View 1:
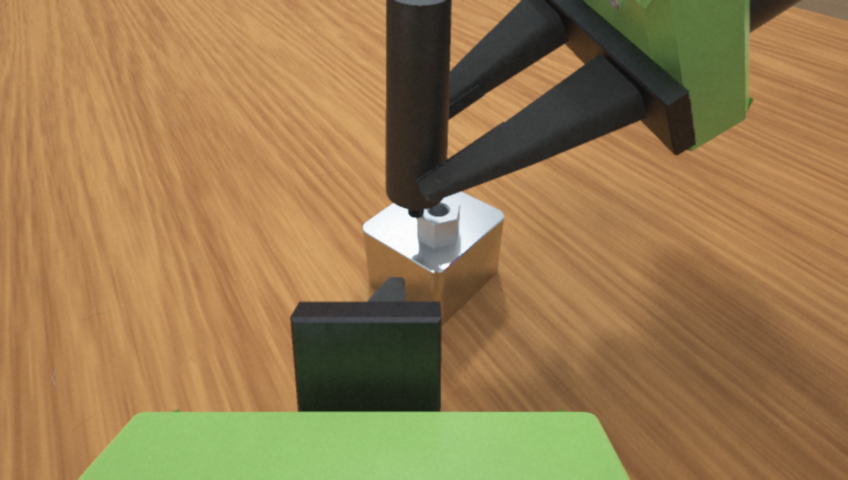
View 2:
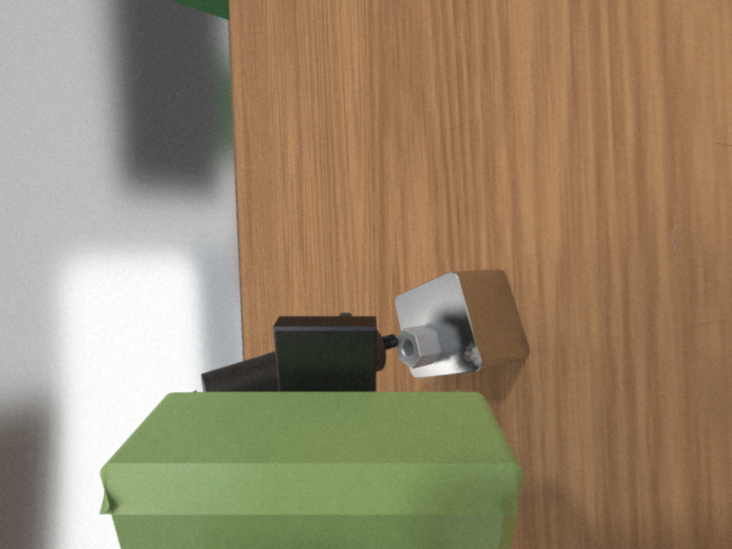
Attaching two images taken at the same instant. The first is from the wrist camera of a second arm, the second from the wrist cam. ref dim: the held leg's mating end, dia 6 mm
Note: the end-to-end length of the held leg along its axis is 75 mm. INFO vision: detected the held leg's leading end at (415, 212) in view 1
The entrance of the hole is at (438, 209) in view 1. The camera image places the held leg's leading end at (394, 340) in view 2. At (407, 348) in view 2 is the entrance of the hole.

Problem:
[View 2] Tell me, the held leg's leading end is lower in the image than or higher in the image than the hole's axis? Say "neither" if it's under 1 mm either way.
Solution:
higher
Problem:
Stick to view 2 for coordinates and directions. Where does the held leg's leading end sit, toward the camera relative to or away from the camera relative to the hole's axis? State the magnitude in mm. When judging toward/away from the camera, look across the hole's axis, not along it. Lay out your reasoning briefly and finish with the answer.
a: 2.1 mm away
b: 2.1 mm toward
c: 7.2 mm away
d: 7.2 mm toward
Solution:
View 2: tip at (394, 340), hole at (407, 348)
View 1: tip at (415, 212), hole at (438, 209)
Let g be the gap along the axis, d the offset away from view 2's camera, and s the offset downward in view 2
s ≈ -4.3 mm
In view 2 it looks 4.7 mm out along the axis: 0.79 g + 0.61 d + 0.01 s = 4.7
In view 1 it looks -1.3 mm out along the axis: 0.78 g - 0.47 d - 0.41 s = -1.3
Solving: g = 0.4 mm, d = 7.2 mm
So: c
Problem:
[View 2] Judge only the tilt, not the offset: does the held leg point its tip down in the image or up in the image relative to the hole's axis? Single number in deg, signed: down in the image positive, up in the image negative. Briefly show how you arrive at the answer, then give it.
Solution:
Tip at (394, 340)
50 mm back along its center line: (281, 374)
If it were straight, that would be at (281, 360)
The difference has a component of 14.5 px down in the image
At about 2.87 px/mm, that's 14.5 / 2.87 = 5.1 mm
Its rear end leans asin(5.1 / 50) = 6° that way, so its tip points up in the image
So: -6
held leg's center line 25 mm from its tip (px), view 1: (416, 156)
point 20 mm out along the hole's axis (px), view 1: (438, 161)
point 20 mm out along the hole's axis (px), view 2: (366, 356)
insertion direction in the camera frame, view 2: [0.85, -0.04, 0.53]
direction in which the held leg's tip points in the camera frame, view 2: [0.85, -0.15, 0.50]
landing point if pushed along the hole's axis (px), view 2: (395, 340)
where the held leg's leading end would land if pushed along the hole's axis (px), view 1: (415, 214)
